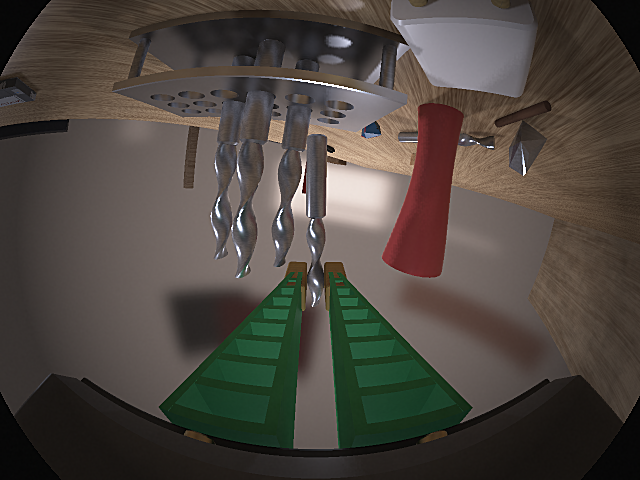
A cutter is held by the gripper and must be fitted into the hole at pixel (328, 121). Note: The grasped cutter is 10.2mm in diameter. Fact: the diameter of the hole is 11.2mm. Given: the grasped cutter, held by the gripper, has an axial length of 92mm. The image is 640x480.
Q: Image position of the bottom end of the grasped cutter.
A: (317, 135)

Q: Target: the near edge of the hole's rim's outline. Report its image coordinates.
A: (329, 118)

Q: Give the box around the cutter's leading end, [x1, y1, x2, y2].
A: [308, 133, 325, 136]

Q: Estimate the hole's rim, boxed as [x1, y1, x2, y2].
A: [317, 118, 339, 124]

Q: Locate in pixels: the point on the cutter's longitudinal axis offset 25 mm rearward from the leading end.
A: (316, 184)

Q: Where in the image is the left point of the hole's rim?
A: (317, 119)

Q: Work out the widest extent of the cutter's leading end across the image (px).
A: 16

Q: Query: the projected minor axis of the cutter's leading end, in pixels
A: 3

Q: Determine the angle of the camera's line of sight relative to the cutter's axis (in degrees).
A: 79.8

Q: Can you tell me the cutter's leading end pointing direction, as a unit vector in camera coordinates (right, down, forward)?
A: [0.01, -0.97, -0.26]

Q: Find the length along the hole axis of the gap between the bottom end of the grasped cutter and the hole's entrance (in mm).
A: 8

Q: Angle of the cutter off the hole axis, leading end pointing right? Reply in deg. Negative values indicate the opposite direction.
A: -7.7

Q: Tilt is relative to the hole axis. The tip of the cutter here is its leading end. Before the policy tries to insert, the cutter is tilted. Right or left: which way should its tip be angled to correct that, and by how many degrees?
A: Right, 7.7 degrees

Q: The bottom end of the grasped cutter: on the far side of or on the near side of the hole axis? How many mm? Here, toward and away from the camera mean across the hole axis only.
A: 2 mm to the far side
